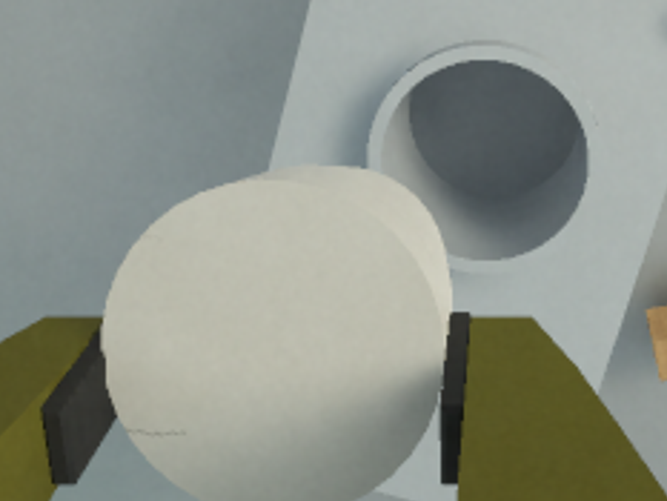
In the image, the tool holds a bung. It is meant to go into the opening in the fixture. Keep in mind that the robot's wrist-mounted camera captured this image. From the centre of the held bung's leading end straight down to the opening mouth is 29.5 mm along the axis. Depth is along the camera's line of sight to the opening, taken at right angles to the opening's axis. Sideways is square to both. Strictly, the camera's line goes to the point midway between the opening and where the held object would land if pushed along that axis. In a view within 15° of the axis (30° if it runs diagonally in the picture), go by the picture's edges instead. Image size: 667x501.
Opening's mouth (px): x=484, y=162
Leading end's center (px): x=345, y=267
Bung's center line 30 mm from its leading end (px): x=291, y=328
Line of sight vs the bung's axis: 17°
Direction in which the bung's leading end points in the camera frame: [0.05, -0.09, 0.99]
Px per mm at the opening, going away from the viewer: 5.9
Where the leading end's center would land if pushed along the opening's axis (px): x=377, y=205
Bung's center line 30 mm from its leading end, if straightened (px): x=296, y=360
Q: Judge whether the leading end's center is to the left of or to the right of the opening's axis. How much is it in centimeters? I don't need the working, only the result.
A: Left, 1.41 cm
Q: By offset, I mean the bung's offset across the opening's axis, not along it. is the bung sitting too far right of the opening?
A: no
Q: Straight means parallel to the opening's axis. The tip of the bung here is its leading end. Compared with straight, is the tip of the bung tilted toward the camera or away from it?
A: The tip is tilted 6° away from the camera.
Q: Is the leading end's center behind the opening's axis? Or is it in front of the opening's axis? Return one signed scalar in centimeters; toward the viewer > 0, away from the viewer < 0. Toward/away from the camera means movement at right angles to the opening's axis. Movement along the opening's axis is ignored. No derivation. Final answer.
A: -1.35
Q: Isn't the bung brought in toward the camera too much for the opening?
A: No
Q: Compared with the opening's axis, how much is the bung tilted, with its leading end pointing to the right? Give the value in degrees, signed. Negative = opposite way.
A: 3
